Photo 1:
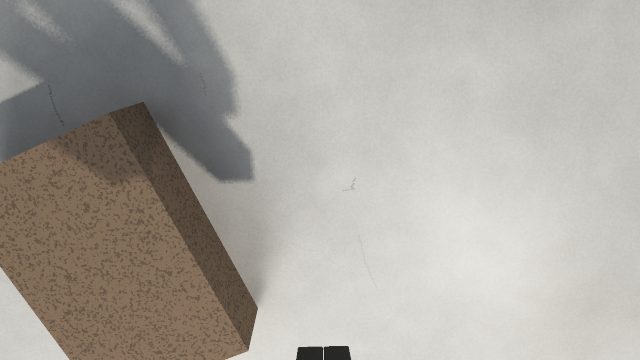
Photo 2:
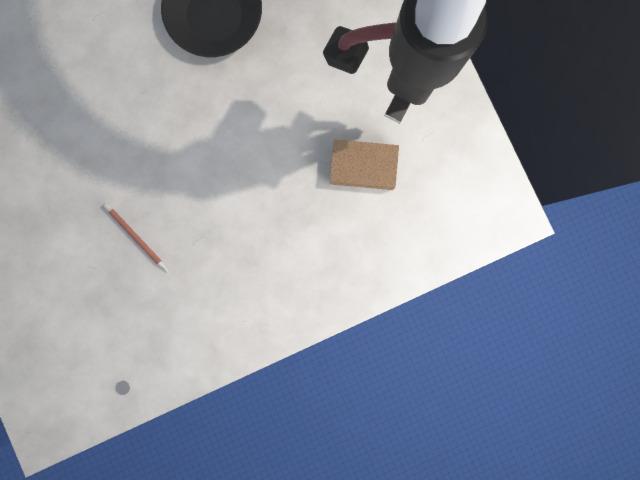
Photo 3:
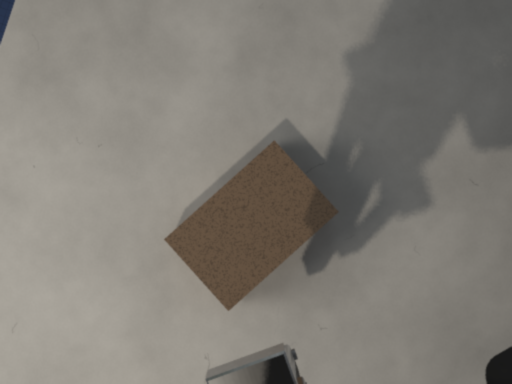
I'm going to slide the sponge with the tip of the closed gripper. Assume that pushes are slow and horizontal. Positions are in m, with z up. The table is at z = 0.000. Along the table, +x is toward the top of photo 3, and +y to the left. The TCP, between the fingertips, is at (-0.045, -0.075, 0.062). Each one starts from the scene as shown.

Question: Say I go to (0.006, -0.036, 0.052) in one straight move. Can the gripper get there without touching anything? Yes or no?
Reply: Yes

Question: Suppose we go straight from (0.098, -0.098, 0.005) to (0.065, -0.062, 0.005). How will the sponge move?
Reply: It slides, and turns counterclockwise by about 10° (seen from above).

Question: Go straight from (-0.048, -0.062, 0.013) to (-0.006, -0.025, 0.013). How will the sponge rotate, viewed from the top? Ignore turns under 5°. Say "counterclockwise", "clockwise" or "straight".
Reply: clockwise

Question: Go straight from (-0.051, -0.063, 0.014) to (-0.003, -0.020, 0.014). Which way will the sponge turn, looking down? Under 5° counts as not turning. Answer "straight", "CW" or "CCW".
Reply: CW

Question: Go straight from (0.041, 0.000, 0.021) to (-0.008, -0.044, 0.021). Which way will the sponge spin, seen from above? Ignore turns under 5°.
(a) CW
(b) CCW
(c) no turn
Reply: b

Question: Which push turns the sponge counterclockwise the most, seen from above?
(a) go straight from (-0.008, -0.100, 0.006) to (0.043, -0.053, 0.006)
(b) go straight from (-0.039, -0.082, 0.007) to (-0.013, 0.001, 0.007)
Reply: (a)

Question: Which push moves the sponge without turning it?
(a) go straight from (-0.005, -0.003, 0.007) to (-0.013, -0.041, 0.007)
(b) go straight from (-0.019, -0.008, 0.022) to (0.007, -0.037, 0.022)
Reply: (b)

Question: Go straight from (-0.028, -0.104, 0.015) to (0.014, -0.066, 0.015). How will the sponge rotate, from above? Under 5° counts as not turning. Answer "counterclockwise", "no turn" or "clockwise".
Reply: no turn

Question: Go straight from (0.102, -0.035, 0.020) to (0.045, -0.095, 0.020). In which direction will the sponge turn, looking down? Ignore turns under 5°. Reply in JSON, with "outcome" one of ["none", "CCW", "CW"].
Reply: {"outcome": "CW"}

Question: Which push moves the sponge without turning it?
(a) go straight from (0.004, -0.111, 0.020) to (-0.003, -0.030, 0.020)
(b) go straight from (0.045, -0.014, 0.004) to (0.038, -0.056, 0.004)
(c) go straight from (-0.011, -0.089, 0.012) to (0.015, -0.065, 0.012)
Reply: (c)
